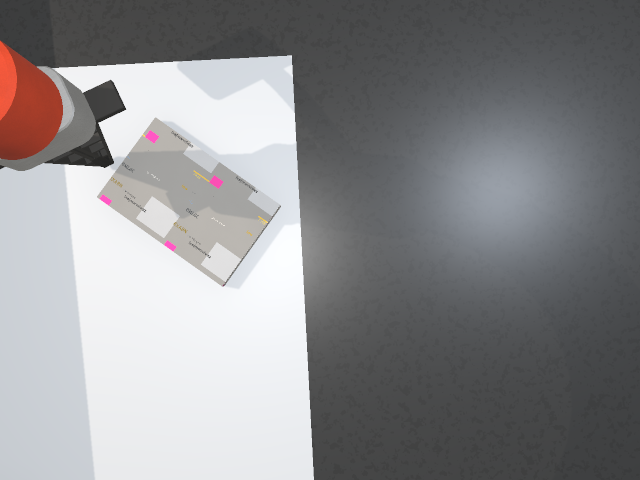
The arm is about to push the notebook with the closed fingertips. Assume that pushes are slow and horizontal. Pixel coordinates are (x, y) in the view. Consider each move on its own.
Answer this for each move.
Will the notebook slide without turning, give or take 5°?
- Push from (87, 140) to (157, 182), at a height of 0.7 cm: Yes
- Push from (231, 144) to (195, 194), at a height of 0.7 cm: Yes
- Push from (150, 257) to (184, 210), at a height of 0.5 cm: Yes
